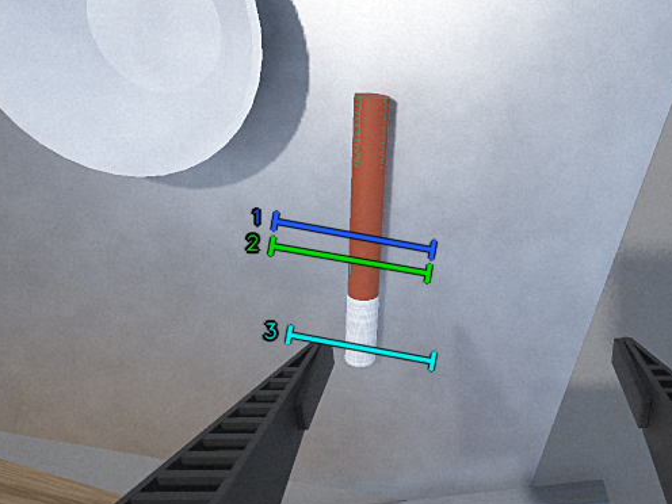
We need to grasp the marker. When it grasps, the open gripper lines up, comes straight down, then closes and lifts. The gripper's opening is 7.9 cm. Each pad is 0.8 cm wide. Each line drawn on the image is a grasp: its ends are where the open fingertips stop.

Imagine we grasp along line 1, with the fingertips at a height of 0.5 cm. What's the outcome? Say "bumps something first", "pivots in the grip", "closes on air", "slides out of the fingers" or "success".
success
